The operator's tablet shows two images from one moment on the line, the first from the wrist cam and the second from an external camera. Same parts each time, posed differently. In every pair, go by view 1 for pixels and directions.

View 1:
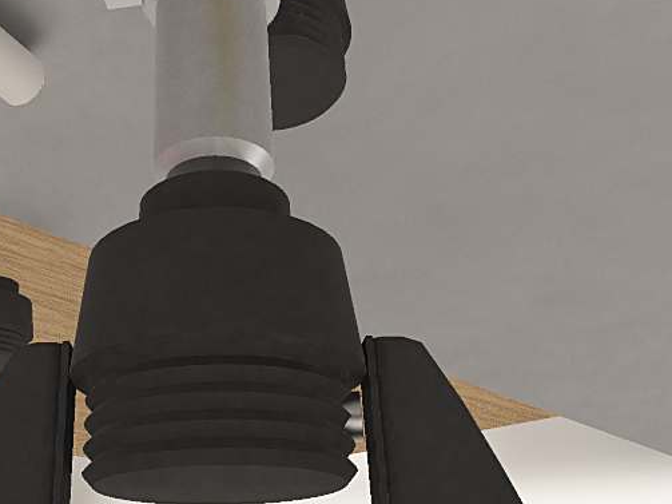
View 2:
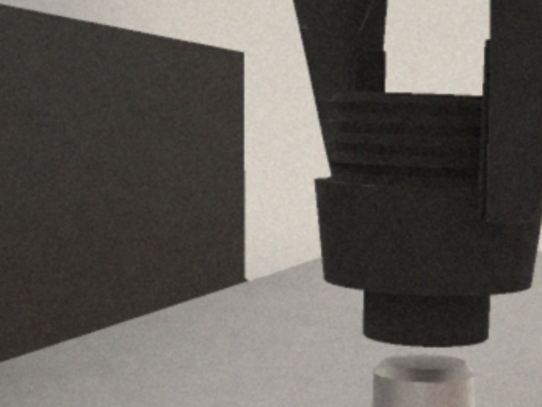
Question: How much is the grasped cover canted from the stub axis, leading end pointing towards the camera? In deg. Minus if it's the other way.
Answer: 0

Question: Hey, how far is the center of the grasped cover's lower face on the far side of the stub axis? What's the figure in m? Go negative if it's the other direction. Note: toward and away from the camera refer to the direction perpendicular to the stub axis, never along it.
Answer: 0.0000
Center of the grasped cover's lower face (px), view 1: (214, 207)
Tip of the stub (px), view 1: (214, 181)
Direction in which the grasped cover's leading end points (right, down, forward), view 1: [-0.01, -0.92, 0.38]

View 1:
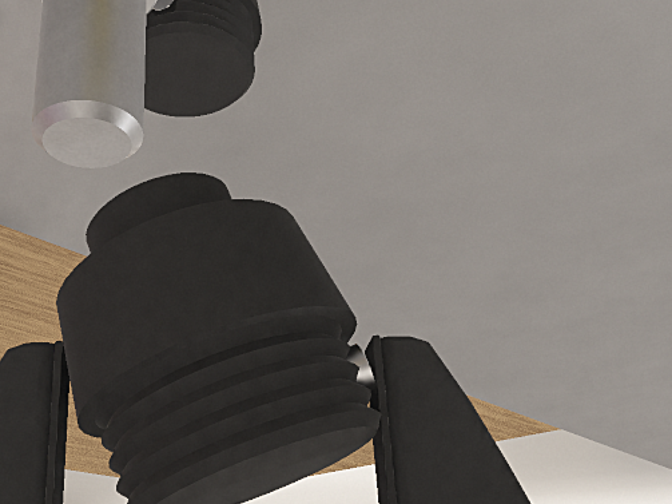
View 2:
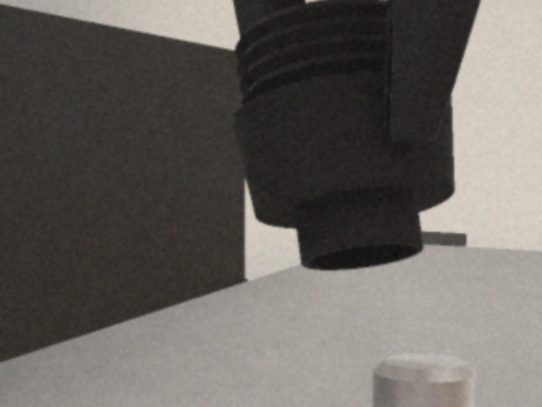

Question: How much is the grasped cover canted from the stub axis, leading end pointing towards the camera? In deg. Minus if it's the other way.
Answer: -2

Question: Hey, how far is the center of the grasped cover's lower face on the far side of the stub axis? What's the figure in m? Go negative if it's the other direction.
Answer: -0.0080
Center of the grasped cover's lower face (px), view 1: (157, 217)
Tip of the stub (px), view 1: (87, 144)
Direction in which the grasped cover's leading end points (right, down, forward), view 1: [-0.34, -0.86, 0.38]

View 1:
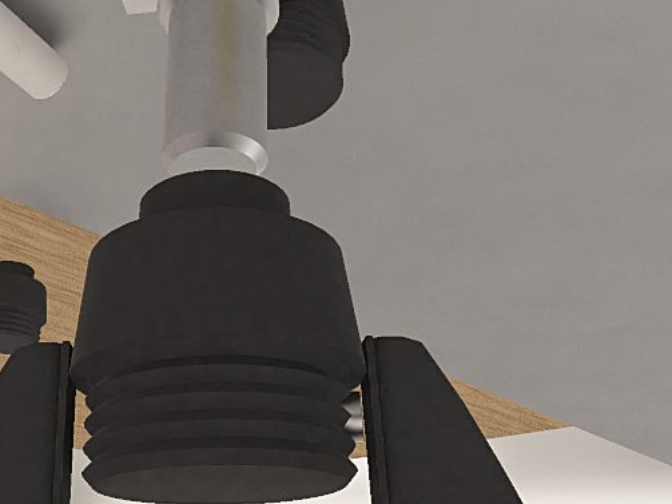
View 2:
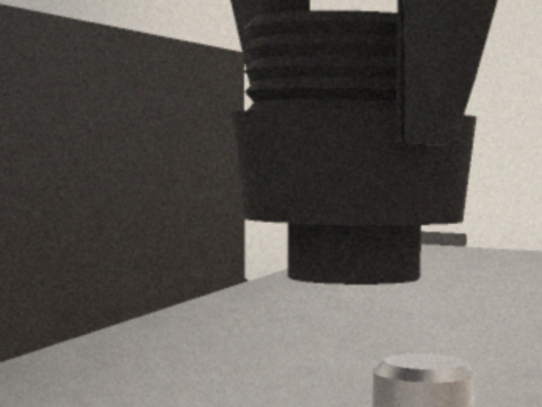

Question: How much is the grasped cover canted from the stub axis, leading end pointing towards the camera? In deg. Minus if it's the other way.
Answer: 0

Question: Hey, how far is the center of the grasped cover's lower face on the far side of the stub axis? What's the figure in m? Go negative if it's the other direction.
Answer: -0.0152
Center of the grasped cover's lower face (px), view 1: (214, 207)
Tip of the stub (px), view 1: (214, 170)
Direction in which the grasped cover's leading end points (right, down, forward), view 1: [-0.01, -0.92, 0.38]
